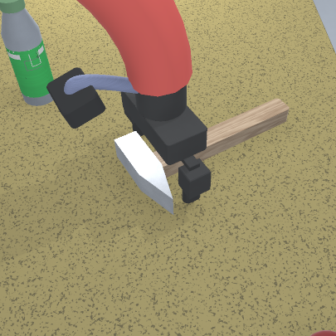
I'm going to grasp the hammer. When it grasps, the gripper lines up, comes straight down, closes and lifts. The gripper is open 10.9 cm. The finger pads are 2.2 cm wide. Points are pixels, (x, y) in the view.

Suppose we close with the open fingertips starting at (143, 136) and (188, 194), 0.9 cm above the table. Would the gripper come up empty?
No
